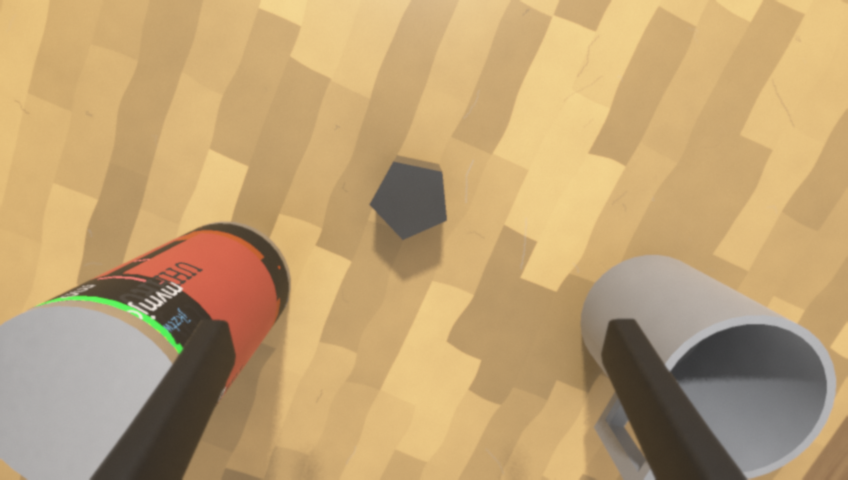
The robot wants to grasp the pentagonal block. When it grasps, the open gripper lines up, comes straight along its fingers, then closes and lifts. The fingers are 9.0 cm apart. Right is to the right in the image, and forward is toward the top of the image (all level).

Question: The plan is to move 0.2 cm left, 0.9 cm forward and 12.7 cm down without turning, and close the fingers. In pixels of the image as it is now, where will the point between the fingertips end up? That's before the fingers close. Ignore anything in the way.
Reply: (414, 209)

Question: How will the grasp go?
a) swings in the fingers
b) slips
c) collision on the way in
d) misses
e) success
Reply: e

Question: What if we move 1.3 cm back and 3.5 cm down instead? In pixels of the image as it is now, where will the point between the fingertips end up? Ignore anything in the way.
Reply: (419, 330)

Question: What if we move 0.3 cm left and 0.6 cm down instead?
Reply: (408, 329)

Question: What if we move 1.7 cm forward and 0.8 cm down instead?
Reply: (419, 263)

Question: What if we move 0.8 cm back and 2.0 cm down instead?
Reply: (419, 332)

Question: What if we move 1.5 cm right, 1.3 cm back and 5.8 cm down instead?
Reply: (461, 303)

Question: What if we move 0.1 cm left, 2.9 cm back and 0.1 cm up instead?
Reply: (416, 445)

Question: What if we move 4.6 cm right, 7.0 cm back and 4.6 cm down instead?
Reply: (544, 460)

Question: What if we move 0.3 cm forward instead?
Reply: (419, 328)
